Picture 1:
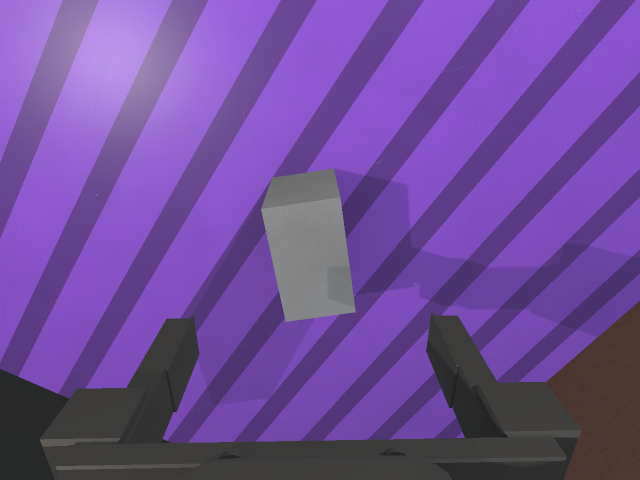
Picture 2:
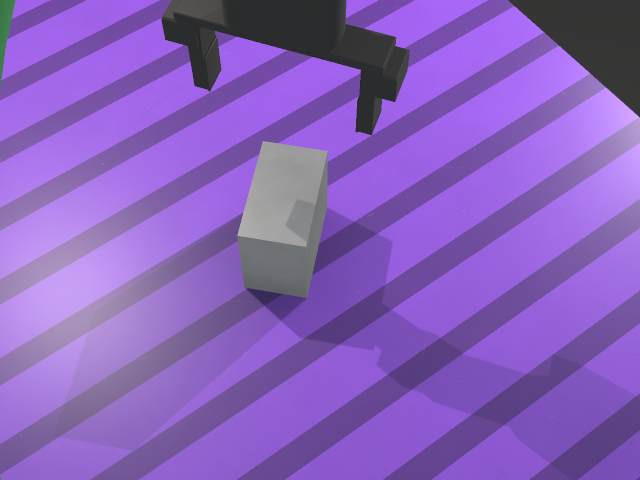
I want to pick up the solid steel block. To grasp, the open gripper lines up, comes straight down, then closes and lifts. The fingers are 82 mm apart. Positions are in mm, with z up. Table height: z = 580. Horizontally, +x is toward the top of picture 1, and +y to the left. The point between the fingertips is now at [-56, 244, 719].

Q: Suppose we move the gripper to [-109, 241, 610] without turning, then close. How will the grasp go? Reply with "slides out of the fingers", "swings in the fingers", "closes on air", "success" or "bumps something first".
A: slides out of the fingers
